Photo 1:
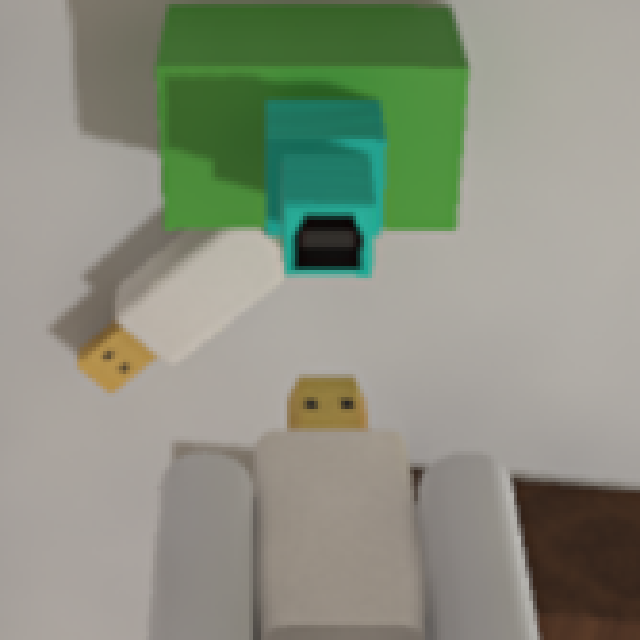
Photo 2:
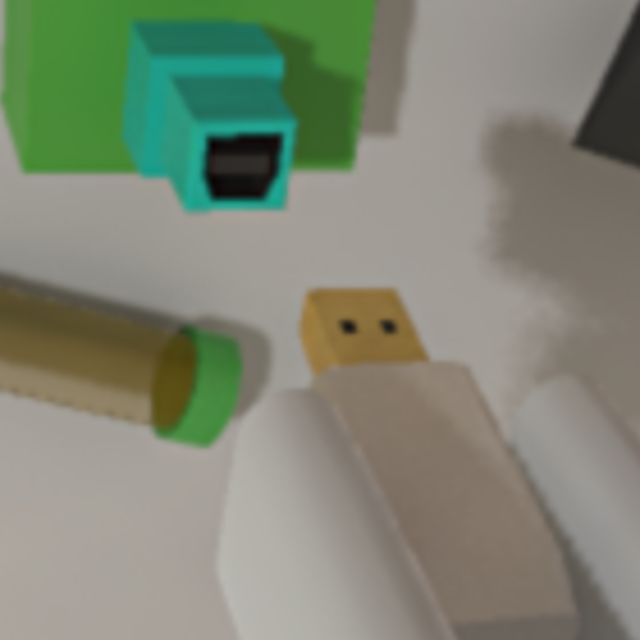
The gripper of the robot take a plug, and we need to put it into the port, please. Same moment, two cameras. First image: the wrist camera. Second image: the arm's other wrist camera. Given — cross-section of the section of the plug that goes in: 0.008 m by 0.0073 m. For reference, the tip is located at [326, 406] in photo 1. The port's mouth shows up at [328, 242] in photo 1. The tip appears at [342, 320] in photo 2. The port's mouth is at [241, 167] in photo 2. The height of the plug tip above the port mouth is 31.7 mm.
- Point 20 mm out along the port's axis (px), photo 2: [294, 258]
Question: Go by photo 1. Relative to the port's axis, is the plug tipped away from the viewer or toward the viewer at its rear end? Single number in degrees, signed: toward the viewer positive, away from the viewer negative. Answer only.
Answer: 7
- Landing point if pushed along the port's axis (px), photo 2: [252, 167]
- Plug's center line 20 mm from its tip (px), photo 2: [409, 475]
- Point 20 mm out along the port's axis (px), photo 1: [333, 339]
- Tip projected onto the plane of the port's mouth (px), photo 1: [319, 242]
